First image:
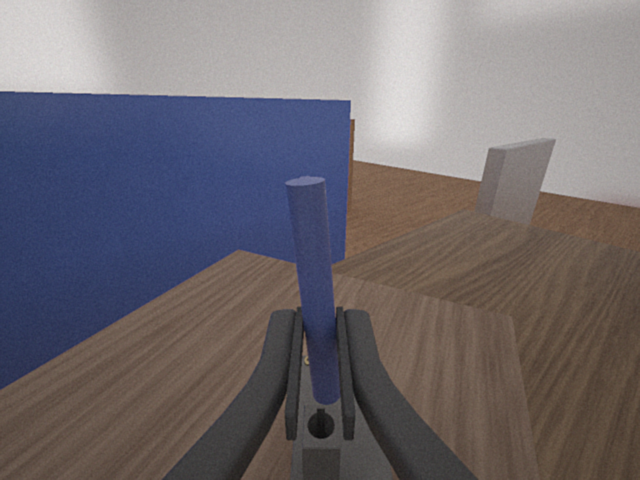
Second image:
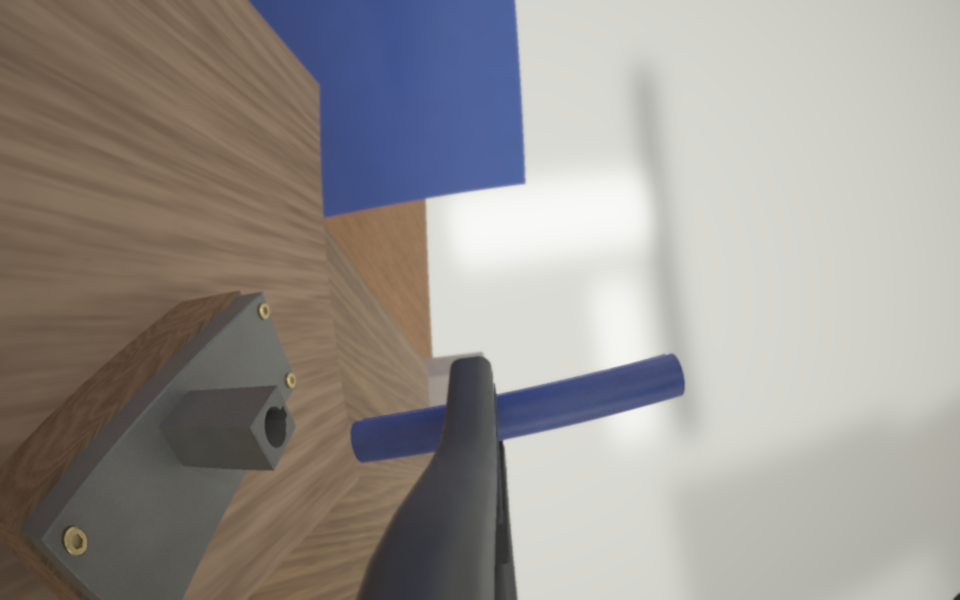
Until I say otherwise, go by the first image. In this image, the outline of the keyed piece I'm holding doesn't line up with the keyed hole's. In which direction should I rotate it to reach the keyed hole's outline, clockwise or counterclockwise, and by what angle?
Clockwise, 4°.

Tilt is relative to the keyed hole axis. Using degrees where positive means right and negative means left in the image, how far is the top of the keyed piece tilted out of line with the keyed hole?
-5°

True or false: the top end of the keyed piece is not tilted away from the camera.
False

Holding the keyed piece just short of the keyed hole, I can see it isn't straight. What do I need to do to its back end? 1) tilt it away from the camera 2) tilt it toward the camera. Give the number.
2

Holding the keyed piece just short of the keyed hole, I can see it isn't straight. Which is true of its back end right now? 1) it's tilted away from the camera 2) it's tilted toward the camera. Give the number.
1

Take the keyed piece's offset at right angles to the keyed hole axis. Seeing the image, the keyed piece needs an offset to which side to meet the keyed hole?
The left

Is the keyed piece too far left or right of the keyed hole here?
right

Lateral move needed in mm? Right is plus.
-2 mm

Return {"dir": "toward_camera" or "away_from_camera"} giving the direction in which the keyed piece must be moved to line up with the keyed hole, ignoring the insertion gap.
{"dir": "away_from_camera"}
